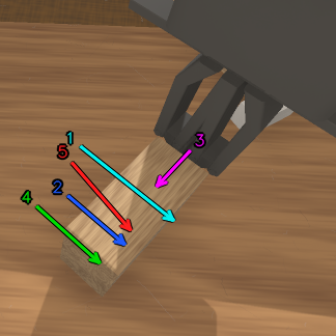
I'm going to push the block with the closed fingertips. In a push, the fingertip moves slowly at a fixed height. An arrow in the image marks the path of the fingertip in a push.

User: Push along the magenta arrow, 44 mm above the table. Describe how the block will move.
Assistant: It slides along with almost no turn.
